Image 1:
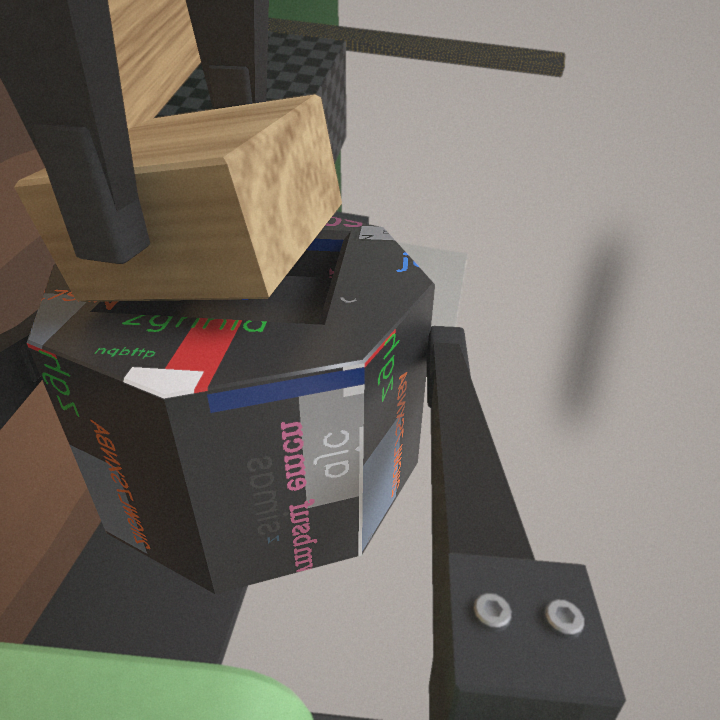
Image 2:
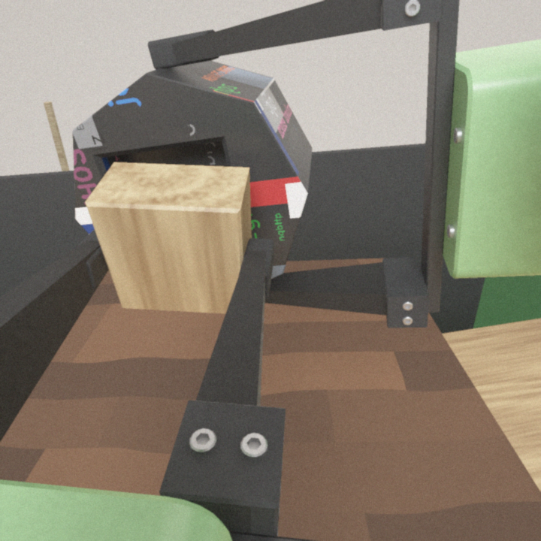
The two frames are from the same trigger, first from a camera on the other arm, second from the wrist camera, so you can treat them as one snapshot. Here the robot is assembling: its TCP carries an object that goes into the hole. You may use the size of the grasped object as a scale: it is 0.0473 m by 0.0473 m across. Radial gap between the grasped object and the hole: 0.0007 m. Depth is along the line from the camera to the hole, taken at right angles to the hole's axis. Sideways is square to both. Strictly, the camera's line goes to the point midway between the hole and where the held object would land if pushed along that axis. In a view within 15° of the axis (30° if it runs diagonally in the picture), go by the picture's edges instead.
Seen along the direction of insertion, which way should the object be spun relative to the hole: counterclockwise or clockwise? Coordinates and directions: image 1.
It should be spun counterclockwise.
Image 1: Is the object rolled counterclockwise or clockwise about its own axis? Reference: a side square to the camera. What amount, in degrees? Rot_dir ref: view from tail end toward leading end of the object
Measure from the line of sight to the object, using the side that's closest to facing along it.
clockwise, 35°
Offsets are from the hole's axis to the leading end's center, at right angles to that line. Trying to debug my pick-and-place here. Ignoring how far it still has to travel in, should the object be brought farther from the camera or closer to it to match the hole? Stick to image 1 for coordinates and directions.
Farther
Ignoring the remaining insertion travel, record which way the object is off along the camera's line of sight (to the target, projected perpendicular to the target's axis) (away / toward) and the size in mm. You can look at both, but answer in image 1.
Toward, 7.1 mm
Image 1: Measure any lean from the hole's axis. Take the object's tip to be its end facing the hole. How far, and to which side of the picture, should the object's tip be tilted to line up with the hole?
10° to the left
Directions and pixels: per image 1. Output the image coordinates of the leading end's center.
(220,251)
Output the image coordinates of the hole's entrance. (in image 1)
(238,265)
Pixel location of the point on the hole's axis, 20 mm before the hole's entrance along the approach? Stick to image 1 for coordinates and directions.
(228,188)
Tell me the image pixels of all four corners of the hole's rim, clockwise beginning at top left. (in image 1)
(181,226), (343,233), (317,319), (102,307)
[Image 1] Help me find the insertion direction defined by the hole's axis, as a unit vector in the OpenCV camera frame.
[-0.01, 0.81, 0.58]
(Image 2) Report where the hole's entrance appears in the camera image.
(176,211)
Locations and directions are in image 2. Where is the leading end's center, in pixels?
(190,219)
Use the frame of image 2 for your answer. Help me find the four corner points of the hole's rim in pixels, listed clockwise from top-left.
(99,159), (220,142), (246,258), (140,267)
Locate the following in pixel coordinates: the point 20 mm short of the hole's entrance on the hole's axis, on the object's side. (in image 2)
(159,233)
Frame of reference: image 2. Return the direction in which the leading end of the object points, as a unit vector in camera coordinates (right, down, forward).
[0.07, -0.67, 0.74]
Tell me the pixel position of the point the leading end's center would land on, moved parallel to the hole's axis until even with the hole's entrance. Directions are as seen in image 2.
(195,211)
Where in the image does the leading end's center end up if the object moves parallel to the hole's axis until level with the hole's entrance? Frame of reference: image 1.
(225,279)
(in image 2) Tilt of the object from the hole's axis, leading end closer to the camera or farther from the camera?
closer
